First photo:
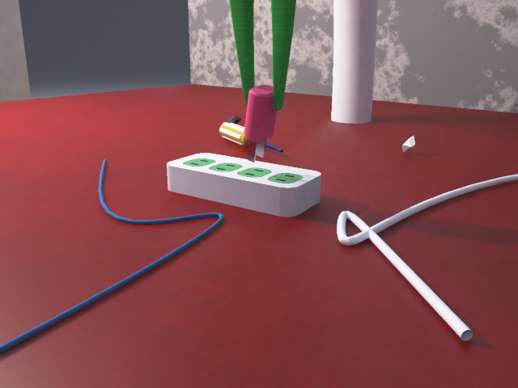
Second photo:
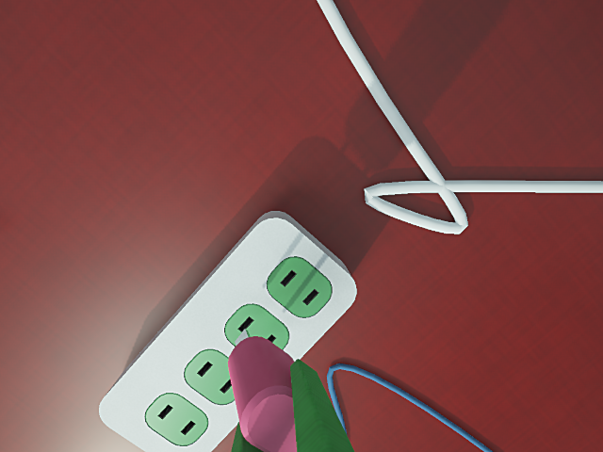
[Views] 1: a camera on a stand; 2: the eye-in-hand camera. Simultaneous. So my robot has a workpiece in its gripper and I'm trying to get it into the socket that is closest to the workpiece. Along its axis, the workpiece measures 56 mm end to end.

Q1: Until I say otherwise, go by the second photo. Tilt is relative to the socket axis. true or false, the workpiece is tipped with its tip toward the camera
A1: false

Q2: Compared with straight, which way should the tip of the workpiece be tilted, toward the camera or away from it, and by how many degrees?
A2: Toward the camera, 7°

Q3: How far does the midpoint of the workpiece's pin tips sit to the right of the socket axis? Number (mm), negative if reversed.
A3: -0.8

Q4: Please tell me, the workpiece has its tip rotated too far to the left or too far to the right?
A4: Too far to the left.
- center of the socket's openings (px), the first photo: (254, 172)
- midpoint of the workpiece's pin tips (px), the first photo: (255, 158)
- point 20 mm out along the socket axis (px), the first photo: (254, 147)
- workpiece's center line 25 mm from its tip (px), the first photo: (259, 128)
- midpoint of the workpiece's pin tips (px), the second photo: (253, 344)
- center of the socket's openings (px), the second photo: (257, 333)
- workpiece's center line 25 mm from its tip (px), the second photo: (265, 373)
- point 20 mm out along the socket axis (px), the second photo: (253, 357)
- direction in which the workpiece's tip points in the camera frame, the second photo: [-0.29, -0.11, 0.95]
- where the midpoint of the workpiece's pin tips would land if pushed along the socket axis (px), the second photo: (255, 332)
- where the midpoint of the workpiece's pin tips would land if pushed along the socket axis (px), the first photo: (255, 172)
